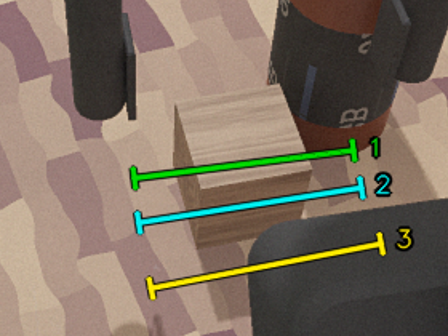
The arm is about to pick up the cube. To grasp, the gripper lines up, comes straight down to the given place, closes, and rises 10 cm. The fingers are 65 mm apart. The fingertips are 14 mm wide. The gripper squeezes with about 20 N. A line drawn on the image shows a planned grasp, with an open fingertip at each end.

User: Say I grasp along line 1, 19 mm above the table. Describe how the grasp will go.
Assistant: It's held firmly, and lifts cleanly.
